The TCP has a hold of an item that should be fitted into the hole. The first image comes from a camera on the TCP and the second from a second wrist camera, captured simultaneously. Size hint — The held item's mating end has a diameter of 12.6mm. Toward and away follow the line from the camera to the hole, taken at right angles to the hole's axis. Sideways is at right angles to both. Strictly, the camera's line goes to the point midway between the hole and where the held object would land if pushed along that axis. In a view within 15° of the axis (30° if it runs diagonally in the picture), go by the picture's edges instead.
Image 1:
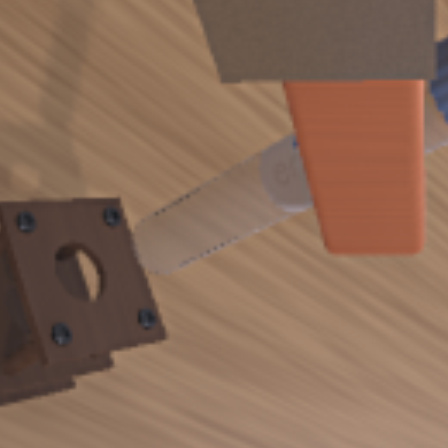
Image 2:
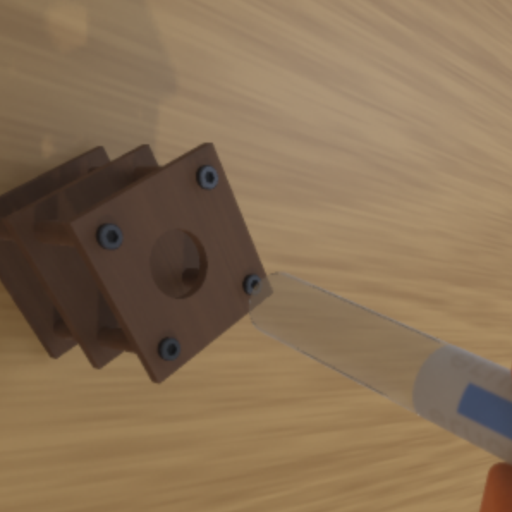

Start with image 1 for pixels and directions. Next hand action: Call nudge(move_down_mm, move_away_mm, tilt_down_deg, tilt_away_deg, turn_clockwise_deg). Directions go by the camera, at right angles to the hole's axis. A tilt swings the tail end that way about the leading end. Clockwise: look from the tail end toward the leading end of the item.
nudge(-4.3, 3.7, -2, 13, 0)
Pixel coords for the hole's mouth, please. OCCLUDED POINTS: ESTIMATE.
[80, 271]
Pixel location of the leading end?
[155, 246]
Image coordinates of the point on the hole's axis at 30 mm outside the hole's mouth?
[162, 217]
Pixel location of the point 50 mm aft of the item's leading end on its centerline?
[308, 167]
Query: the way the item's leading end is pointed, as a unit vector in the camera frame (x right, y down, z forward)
[-0.73, 0.29, 0.61]
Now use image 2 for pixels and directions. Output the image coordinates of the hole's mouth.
[179, 264]
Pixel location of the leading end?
[273, 302]
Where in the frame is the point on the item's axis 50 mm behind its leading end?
[465, 394]
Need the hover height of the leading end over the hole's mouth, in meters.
0.0274 m
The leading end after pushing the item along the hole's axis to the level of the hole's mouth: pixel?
[183, 290]
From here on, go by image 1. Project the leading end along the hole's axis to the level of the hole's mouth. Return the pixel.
[80, 293]
